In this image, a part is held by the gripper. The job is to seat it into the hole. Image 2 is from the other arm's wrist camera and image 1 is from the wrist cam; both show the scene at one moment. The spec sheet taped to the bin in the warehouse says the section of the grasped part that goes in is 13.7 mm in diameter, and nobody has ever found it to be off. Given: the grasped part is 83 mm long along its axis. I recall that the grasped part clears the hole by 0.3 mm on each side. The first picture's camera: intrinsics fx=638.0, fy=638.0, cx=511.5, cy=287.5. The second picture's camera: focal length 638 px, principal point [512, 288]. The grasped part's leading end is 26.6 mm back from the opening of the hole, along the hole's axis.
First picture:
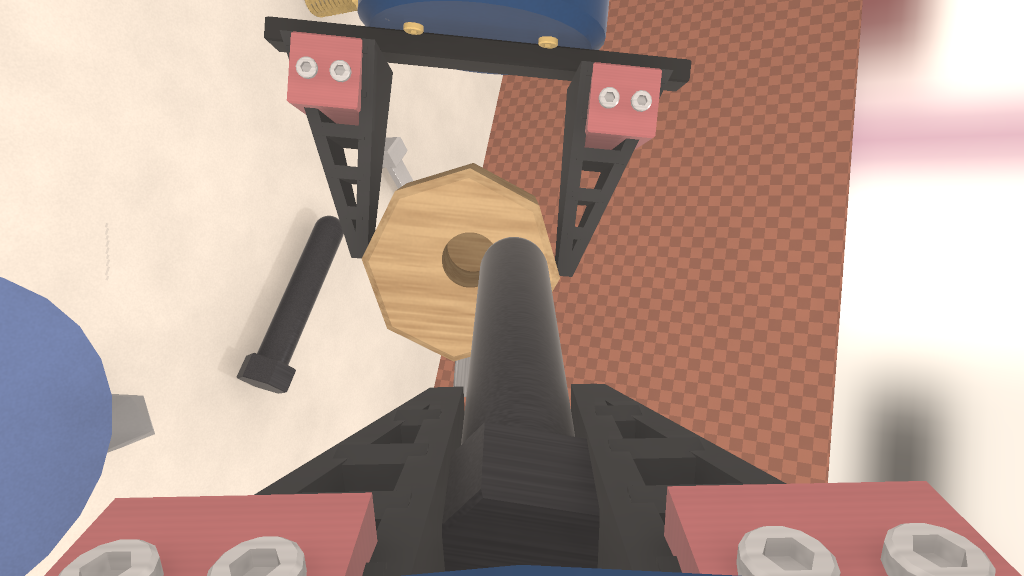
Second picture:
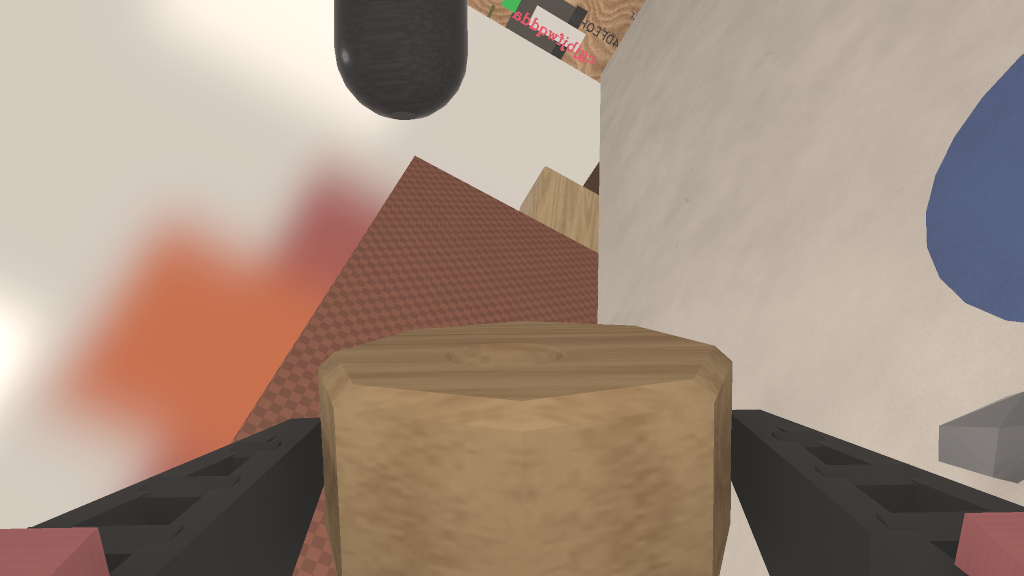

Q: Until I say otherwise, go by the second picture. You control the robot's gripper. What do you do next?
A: Swing the part's back end 9° toward the camera, pivoting on its tip. Shift the part 10.5 mm right and 6.0 mm away from the camera. Then push it straight in.
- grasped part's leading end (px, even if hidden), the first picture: [513, 259]
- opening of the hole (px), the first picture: [470, 260]
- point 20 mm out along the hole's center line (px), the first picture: [466, 279]
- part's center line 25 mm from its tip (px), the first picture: [515, 310]
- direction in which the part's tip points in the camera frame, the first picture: [-0.01, -0.40, 0.92]
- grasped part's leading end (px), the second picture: [403, 116]
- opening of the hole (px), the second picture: [505, 353]
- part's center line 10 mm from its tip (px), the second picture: [401, 21]
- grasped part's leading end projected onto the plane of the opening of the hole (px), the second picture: [412, 368]
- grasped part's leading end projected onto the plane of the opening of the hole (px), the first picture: [511, 236]
